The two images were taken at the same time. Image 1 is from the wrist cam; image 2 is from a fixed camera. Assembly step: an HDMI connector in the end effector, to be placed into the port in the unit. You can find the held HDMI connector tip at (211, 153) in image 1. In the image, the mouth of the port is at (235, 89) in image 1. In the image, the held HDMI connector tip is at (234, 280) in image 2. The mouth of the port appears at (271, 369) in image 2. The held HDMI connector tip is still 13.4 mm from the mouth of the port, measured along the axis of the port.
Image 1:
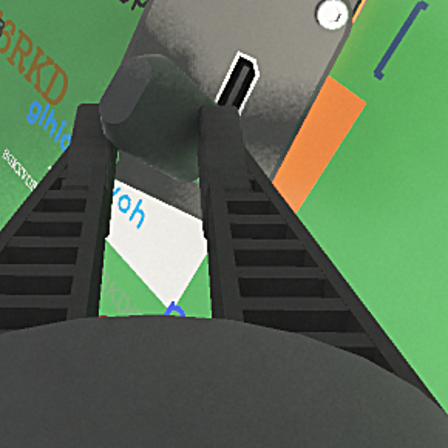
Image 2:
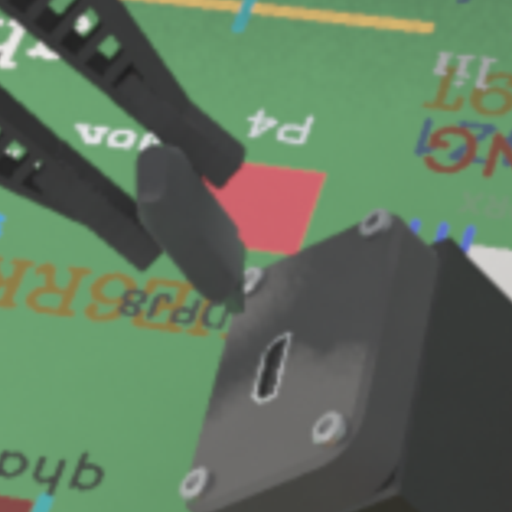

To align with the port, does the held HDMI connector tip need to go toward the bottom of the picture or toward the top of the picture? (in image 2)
down
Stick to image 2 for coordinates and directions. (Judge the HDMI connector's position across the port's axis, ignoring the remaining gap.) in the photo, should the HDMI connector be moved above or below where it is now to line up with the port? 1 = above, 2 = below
2
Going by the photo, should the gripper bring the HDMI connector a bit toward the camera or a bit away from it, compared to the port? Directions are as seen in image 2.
A bit toward the camera, 9.1 mm.
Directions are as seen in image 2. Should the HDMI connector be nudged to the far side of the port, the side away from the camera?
No
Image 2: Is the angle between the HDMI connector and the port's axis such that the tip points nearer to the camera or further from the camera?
further
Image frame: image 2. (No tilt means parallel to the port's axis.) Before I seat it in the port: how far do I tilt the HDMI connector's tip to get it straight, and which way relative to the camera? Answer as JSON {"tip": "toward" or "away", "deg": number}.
{"tip": "toward", "deg": 32}
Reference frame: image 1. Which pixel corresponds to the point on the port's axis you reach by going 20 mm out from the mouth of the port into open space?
(229, 111)
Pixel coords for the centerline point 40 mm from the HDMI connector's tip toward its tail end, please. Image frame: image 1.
(137, 99)
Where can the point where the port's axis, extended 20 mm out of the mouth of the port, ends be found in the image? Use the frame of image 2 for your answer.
(201, 302)
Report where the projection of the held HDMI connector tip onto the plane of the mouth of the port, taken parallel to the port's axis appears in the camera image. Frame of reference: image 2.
(279, 324)
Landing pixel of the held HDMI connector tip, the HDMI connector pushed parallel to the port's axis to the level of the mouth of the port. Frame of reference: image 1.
(216, 136)
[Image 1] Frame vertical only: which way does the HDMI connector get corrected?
Toward the top
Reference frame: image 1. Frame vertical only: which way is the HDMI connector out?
Toward the bottom
